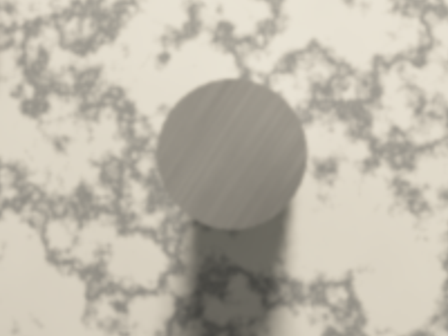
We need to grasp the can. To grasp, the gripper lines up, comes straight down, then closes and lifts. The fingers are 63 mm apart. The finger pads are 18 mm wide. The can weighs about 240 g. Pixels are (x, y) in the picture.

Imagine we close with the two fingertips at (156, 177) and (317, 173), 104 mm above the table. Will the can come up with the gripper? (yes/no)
yes
